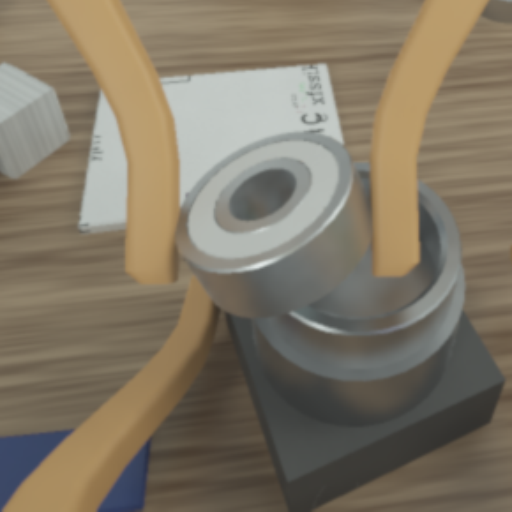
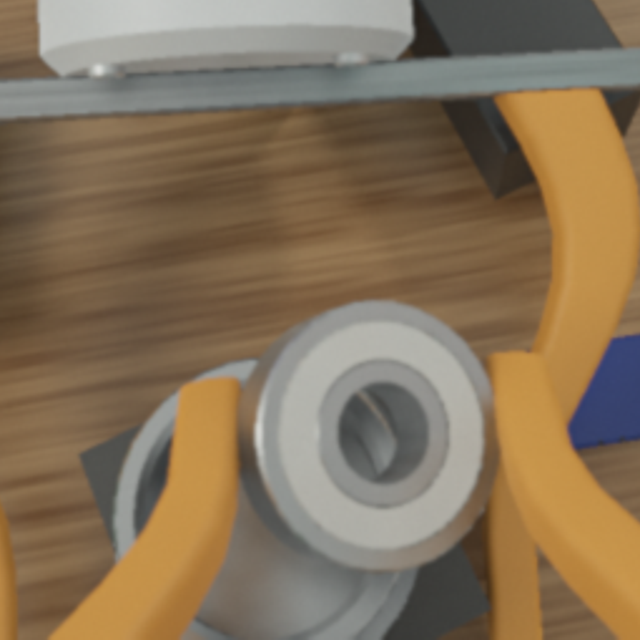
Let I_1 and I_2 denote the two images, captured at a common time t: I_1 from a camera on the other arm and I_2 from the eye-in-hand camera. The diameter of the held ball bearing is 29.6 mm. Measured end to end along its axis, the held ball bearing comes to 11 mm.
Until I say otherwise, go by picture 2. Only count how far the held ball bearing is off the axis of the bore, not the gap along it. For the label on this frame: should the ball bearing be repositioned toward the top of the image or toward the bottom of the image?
Bottom
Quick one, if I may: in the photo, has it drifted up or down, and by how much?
Up, 7.3 mm
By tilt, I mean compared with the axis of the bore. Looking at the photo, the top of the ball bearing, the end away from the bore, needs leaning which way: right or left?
left
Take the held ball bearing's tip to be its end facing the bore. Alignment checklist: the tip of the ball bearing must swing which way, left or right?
right
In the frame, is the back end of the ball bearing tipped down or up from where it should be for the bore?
down
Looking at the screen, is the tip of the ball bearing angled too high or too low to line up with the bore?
Too high
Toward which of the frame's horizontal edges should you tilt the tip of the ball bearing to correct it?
Toward the bottom edge
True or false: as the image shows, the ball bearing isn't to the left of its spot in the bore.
True
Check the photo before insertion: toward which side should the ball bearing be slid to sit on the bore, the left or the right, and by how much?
The left, 11.5 mm
